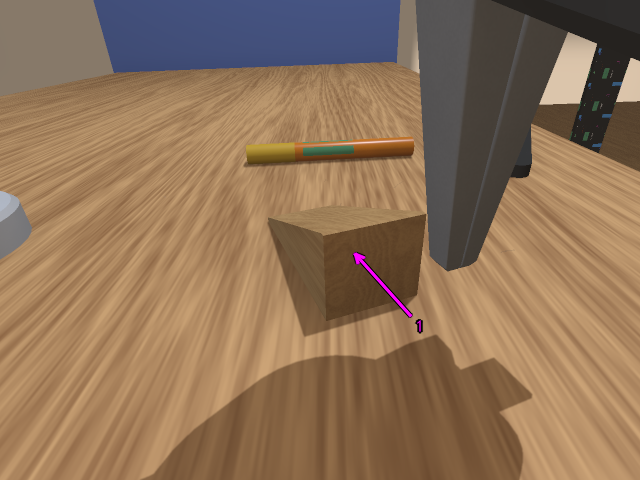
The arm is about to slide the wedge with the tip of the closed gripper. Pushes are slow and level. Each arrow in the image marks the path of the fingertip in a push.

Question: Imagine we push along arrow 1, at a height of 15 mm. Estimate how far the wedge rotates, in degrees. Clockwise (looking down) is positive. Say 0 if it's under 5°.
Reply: 0
